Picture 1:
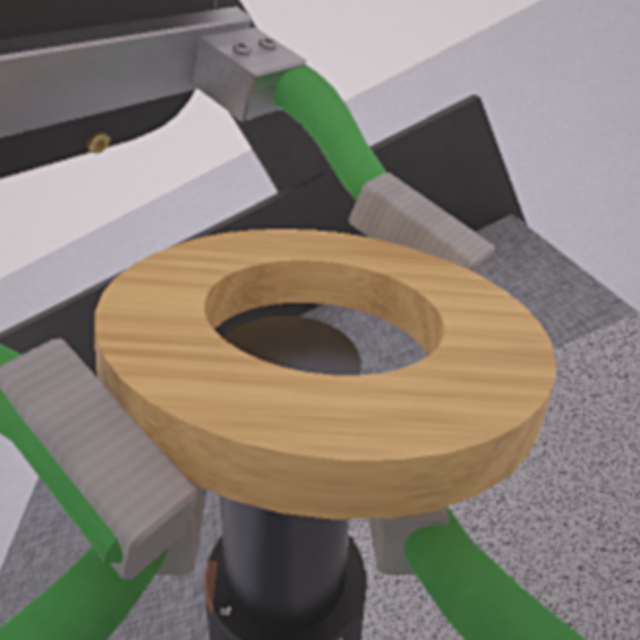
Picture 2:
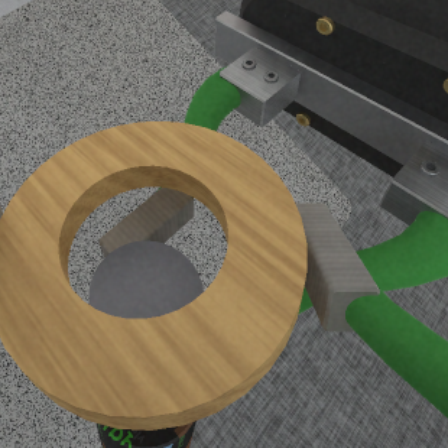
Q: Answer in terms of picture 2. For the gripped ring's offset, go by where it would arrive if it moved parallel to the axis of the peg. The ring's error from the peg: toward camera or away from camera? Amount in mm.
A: Away from camera, 6.1 mm.

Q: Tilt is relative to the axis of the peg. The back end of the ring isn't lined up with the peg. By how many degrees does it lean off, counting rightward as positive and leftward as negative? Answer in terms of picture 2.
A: -7°

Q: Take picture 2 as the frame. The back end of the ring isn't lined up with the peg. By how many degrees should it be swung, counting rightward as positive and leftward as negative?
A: +7°
